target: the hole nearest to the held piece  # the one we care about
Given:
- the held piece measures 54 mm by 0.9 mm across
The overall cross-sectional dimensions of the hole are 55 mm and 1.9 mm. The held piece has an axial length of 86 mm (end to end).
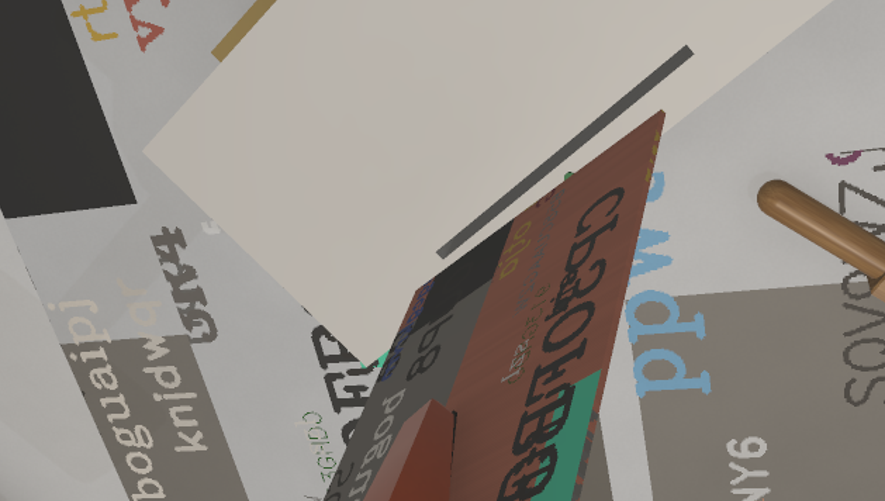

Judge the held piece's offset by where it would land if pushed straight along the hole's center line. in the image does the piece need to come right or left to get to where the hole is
right

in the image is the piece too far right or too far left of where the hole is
too far left

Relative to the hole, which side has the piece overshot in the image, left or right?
Left

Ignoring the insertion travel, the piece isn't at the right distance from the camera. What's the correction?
Bring it closer to the camera.

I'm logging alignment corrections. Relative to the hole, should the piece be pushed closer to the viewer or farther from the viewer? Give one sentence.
It should be pushed closer to the viewer.

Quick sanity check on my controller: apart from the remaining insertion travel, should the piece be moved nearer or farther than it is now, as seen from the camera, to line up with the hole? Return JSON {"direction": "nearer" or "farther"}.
{"direction": "nearer"}

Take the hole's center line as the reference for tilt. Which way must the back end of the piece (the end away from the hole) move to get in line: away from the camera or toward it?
Toward it

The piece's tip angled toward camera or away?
toward
